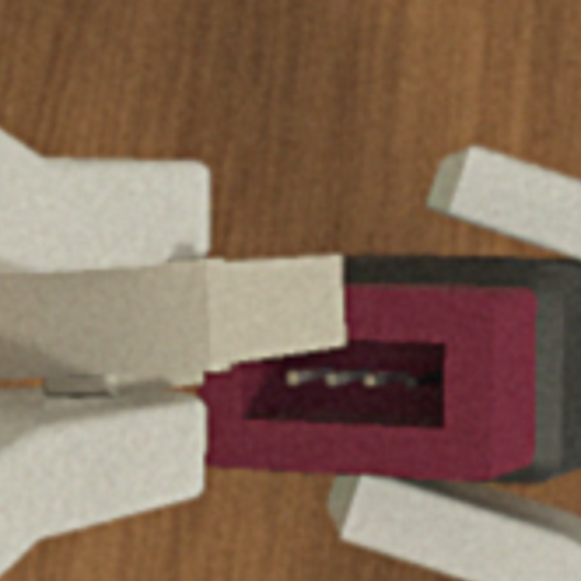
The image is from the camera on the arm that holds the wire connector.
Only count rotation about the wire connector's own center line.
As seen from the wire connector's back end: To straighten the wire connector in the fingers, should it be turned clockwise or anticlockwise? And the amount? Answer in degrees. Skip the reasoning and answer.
4 degrees clockwise
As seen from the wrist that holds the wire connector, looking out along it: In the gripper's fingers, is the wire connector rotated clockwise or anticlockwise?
Anticlockwise
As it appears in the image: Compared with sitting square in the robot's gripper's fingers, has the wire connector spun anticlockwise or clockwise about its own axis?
Anticlockwise
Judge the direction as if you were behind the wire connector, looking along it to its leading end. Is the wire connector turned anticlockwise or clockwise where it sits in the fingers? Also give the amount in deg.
4 degrees anticlockwise
